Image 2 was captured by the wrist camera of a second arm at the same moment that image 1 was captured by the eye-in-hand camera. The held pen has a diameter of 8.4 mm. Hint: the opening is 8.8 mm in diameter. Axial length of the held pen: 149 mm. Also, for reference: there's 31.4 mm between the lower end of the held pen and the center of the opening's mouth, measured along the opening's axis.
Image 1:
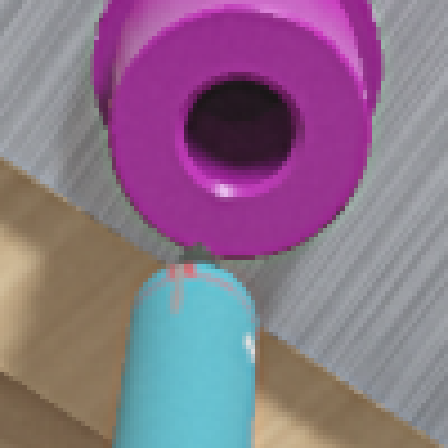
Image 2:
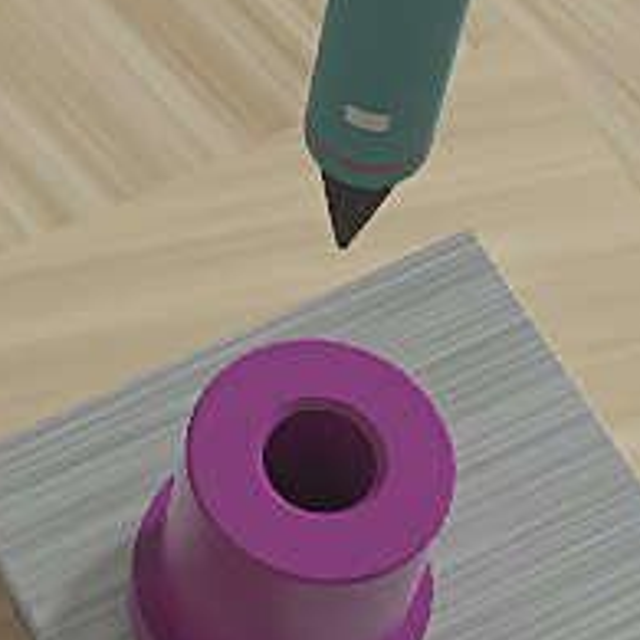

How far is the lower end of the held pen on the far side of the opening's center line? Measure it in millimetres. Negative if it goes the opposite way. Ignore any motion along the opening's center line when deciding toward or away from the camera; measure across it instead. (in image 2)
0.4

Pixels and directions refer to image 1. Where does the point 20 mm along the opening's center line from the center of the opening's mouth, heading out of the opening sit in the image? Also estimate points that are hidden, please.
[242, 203]

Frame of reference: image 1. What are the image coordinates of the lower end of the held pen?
[199, 247]

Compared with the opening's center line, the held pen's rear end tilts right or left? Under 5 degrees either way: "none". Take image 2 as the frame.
none

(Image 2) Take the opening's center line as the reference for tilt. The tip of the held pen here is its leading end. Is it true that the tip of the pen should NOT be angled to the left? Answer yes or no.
no

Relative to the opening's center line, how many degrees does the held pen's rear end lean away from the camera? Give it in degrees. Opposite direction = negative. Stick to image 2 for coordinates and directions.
-2

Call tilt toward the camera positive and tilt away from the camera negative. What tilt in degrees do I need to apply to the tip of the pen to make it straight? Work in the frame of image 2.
+2°

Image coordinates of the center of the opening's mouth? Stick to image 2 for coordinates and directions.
[321, 457]

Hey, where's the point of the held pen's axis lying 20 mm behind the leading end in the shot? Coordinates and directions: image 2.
[375, 98]

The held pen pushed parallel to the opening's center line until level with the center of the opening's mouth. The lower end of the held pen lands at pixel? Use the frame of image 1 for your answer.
[199, 136]

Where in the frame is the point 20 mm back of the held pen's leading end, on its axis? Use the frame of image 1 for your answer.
[191, 345]

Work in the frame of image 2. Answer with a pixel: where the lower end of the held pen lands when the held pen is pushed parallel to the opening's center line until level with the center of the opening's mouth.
[283, 439]

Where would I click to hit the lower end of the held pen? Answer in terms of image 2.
[342, 243]

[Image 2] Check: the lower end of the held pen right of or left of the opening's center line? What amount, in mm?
left, 3.1 mm

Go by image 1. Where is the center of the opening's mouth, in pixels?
[239, 135]

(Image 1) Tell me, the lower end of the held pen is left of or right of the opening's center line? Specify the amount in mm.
left, 3.1 mm

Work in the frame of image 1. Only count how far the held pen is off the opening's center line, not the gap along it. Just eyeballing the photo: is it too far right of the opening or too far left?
It's too far left.

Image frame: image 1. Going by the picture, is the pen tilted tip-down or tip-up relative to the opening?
tip-up

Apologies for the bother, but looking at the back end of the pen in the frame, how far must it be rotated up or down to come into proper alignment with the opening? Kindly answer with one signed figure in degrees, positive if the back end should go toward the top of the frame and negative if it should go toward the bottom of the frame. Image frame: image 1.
+2°
